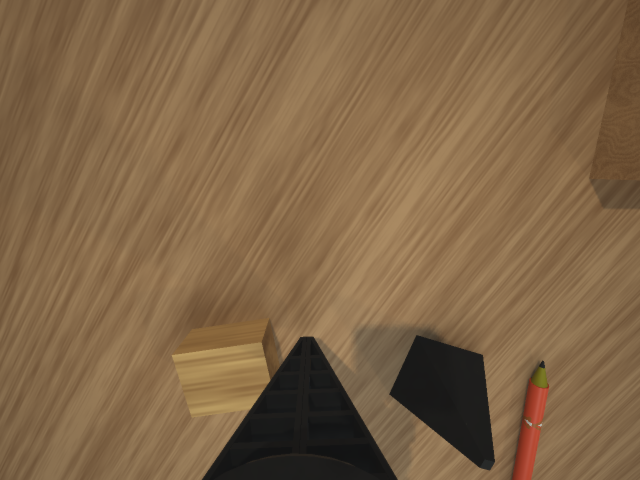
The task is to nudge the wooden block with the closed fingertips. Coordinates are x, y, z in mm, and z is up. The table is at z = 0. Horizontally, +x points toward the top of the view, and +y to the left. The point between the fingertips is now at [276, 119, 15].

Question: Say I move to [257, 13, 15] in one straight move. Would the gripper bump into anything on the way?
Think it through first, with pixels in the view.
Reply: Path of the gripper's tip: [307, 348] to [472, 374]
Height above the table: 15 mm to 15 mm
After 69 mm, a finger hits the plastic pyramid at [419, 375].
Answer: Yes.

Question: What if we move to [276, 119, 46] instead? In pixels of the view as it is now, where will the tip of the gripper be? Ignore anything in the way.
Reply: [305, 384]
